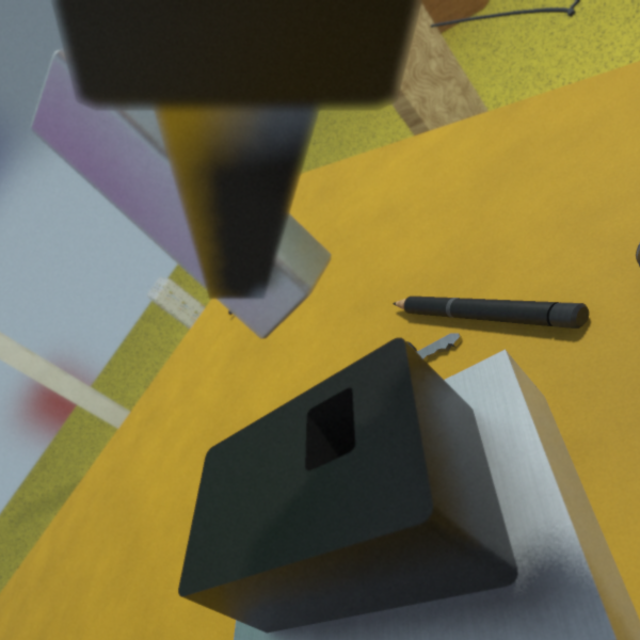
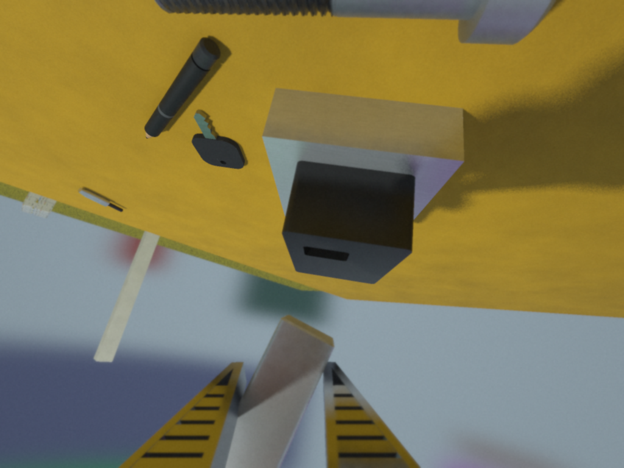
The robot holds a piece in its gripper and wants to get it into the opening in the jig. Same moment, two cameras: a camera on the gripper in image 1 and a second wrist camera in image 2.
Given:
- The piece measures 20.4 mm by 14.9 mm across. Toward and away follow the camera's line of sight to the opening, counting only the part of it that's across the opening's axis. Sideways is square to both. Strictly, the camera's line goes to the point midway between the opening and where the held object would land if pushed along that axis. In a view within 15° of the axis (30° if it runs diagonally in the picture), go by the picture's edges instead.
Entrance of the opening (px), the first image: (329, 428)
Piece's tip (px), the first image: (299, 297)
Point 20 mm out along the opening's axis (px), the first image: (274, 386)
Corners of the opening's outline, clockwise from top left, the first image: (306, 410), (352, 385), (356, 450), (304, 473)
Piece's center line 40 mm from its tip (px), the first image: (144, 152)
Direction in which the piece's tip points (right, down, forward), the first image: [0.75, 0.65, 0.15]
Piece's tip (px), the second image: (309, 328)
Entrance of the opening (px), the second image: (325, 254)
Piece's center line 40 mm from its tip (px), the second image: (256, 440)
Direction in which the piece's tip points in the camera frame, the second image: [0.44, -0.88, 0.17]
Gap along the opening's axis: 34.1 mm
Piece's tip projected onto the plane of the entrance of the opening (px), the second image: (323, 239)
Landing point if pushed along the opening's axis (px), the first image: (397, 388)

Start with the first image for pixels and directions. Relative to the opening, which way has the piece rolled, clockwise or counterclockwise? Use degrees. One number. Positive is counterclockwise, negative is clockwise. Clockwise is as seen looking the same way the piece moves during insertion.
0

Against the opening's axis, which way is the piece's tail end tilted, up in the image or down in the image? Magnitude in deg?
Up, 2°

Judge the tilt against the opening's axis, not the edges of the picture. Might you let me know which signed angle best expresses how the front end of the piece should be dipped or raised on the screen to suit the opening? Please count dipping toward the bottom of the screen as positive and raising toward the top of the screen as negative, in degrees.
-2°

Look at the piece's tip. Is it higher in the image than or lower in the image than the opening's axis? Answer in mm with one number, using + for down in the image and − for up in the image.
-18.0

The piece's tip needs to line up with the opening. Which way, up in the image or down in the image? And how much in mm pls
Down, 18.0 mm

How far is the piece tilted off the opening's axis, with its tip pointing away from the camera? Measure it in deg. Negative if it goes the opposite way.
-19

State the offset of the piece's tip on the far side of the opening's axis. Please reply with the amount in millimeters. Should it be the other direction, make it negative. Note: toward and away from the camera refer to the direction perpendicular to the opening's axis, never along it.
-9.5

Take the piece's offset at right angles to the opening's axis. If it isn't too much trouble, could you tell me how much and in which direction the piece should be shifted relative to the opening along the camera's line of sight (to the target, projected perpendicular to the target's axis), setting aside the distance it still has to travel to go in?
9.5 mm away from the camera

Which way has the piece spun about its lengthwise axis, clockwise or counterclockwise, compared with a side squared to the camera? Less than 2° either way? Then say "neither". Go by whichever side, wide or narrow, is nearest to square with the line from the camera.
Clockwise

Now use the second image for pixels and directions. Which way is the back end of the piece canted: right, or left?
It's canted left.
